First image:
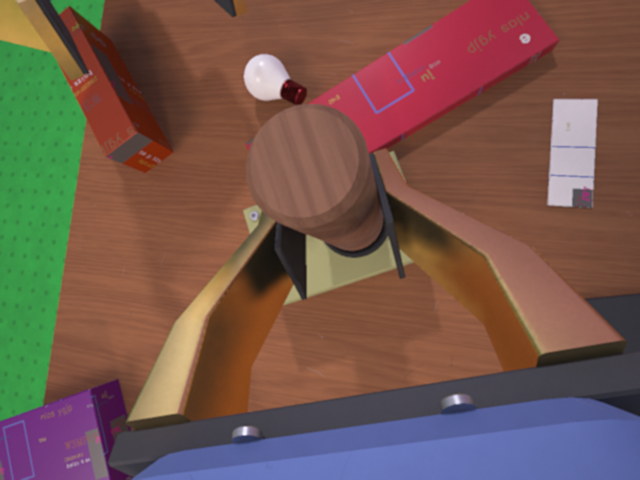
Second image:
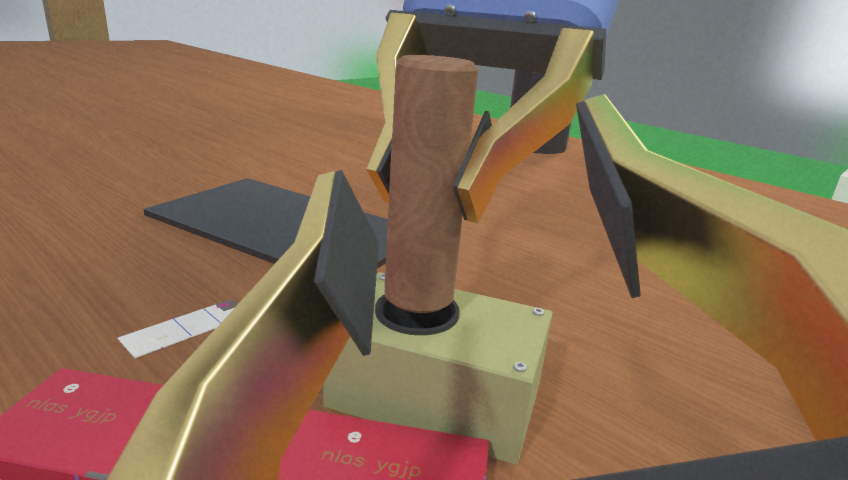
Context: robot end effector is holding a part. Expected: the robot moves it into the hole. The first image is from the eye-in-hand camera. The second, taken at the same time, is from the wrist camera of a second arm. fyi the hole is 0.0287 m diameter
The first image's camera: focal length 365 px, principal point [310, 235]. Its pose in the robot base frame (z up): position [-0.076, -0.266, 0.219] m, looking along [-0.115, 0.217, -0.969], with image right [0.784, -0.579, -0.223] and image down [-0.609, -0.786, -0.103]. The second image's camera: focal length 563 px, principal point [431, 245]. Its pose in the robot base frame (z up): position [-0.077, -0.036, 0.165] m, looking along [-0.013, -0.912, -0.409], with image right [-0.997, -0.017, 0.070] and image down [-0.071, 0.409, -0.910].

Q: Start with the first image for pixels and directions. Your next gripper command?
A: It's lined up and straight, so push it straight in.
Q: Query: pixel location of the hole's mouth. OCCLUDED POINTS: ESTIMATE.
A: [353, 221]
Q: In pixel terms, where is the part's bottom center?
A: [352, 220]
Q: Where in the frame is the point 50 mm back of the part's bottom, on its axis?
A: [334, 199]
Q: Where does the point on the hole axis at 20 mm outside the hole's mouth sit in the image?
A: [348, 214]
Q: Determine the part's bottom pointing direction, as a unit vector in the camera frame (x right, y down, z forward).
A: [0.23, 0.09, 0.97]
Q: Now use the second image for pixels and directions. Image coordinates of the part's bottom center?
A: [418, 297]
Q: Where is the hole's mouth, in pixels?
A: [417, 307]
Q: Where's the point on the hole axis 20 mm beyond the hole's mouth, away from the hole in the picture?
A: [420, 263]
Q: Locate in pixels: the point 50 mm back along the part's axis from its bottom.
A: [428, 178]
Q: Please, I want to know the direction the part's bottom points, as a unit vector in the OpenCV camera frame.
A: [-0.08, 0.91, 0.40]
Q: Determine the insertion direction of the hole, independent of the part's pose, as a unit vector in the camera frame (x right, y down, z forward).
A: [-0.07, 0.91, 0.41]
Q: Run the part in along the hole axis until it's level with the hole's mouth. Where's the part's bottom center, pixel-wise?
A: [418, 307]
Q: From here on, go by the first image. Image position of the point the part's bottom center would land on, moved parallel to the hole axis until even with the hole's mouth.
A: [353, 221]
